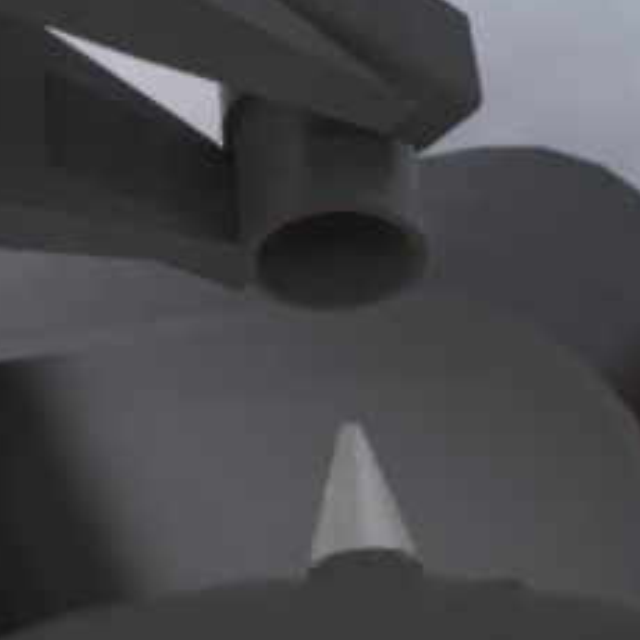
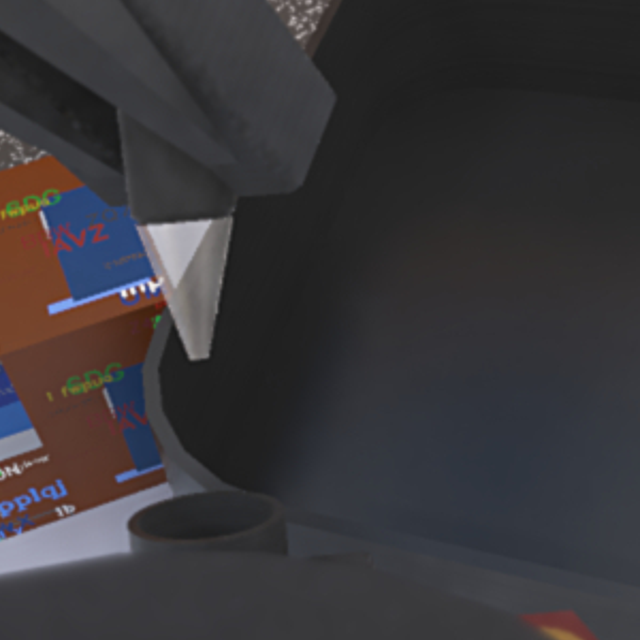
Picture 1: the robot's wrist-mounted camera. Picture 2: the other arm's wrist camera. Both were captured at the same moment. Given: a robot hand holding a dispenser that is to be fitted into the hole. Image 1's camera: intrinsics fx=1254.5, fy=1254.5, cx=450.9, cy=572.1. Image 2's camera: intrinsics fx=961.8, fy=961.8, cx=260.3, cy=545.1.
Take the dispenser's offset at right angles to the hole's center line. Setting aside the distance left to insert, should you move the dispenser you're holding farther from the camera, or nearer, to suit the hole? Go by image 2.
Nearer
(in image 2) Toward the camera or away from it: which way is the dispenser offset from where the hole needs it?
Away
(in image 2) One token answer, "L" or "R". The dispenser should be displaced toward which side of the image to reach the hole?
L
